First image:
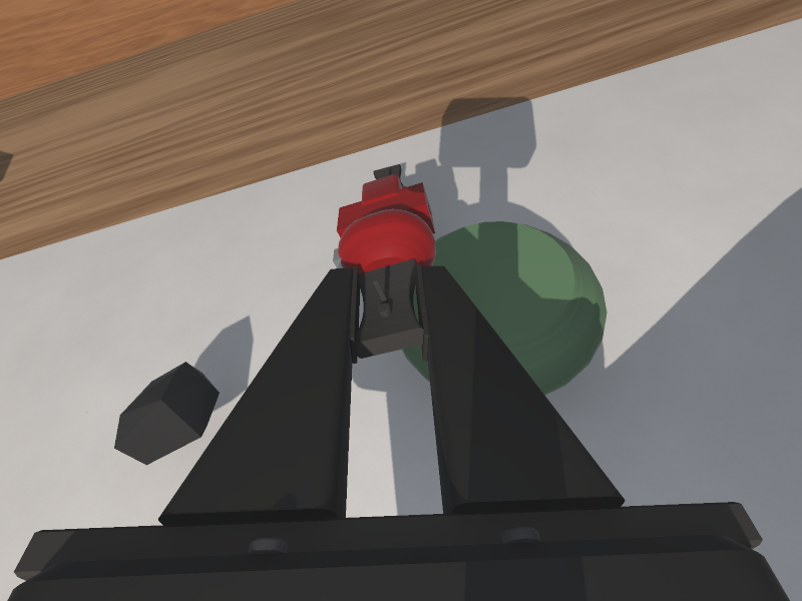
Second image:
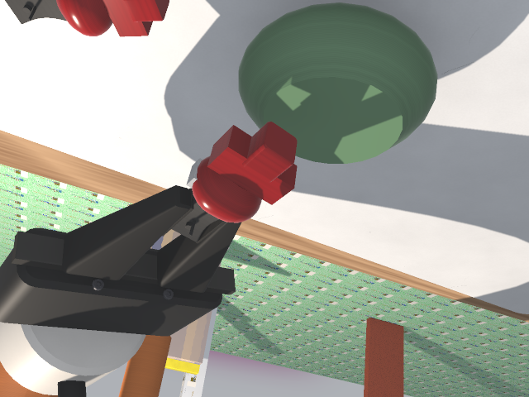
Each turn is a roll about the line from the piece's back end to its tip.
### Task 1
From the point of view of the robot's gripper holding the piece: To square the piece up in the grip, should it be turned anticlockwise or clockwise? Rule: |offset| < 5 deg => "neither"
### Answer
Clockwise
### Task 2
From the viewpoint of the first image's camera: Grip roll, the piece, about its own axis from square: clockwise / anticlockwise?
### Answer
Anticlockwise
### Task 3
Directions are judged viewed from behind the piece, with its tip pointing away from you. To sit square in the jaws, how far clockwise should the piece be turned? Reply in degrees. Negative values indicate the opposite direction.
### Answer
17.4
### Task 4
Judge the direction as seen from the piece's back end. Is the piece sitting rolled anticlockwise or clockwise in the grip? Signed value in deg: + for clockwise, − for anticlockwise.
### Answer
-17.4
